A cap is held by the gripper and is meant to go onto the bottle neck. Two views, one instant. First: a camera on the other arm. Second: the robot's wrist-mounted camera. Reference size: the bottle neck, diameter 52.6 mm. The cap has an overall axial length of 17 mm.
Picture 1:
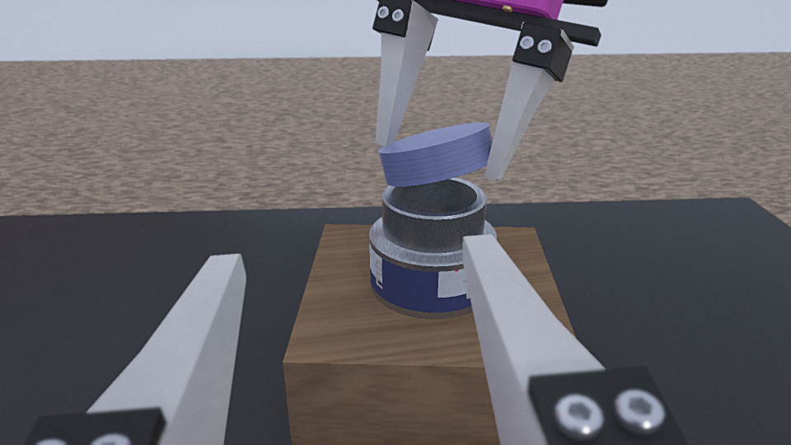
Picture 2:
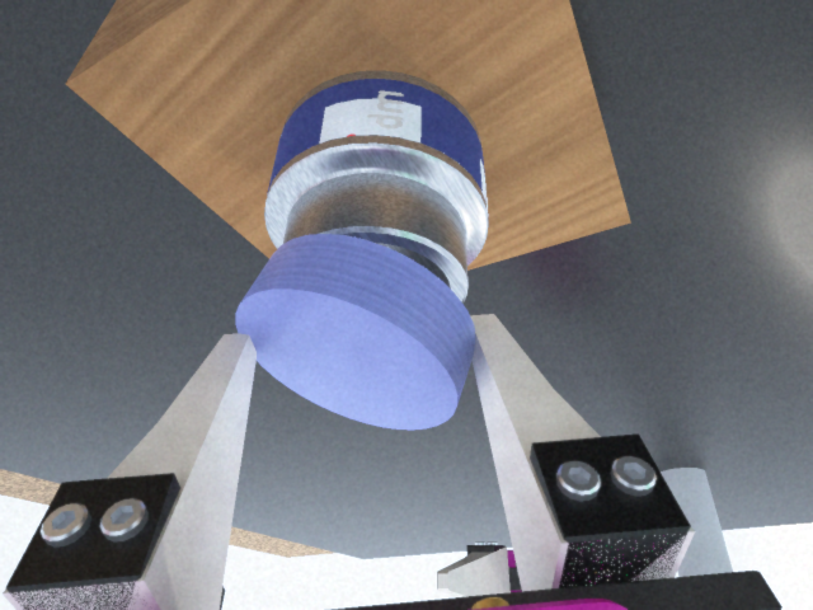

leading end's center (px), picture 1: [440, 169]
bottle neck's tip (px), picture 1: [434, 194]
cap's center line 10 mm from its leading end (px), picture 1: [436, 150]
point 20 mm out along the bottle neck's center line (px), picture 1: [435, 156]
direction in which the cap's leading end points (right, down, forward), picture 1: [0.24, 0.94, 0.25]
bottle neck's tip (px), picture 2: [372, 293]
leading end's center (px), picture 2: [369, 314]
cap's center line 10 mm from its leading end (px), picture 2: [354, 346]
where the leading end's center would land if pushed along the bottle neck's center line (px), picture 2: [371, 279]
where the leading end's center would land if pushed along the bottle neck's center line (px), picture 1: [439, 189]
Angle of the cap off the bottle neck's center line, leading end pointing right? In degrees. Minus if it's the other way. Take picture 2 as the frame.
18
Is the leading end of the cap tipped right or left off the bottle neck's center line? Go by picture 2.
right
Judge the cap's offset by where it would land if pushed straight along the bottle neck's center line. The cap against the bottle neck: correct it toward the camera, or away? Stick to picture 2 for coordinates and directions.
away
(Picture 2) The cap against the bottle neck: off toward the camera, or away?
toward the camera
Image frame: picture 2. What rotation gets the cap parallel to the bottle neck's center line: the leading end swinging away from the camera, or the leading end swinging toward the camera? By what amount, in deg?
1° toward
